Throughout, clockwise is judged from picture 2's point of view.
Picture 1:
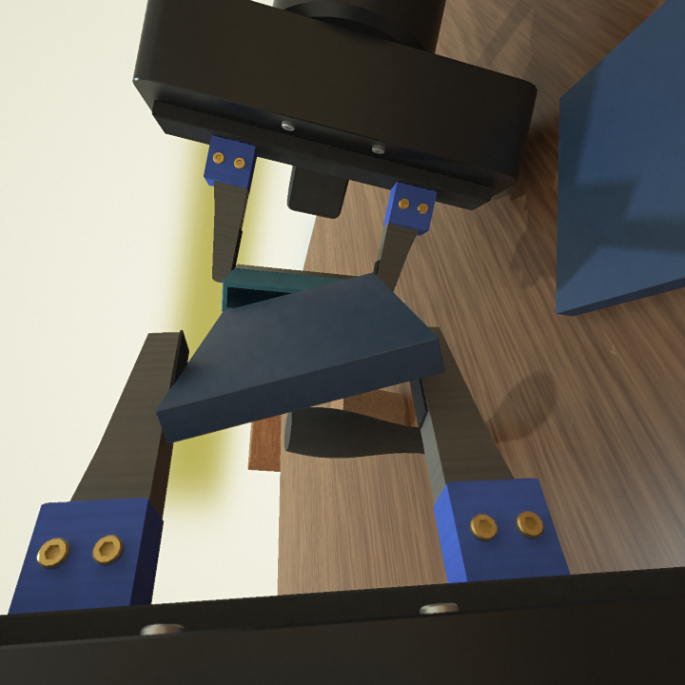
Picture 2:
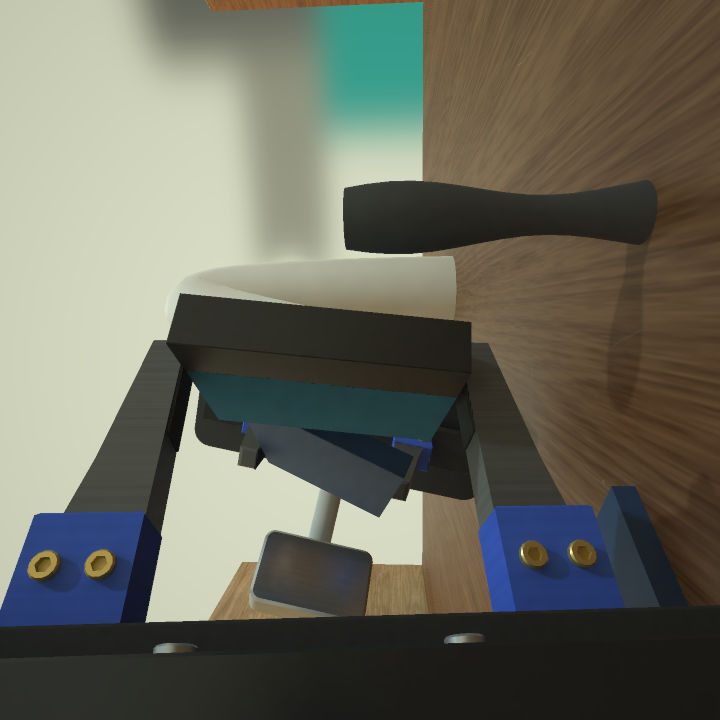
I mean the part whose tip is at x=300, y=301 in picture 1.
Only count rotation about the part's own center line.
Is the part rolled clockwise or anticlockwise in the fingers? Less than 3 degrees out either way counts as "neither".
clockwise
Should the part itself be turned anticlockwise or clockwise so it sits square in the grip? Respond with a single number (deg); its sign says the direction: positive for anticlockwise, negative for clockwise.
14
